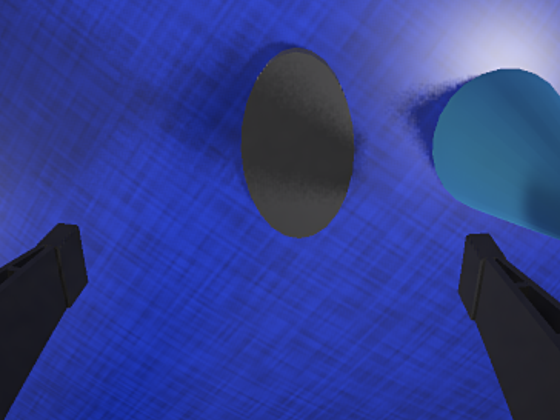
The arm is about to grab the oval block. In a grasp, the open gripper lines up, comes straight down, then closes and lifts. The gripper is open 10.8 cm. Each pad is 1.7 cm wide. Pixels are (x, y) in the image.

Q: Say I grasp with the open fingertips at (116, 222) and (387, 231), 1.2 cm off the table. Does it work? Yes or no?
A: No
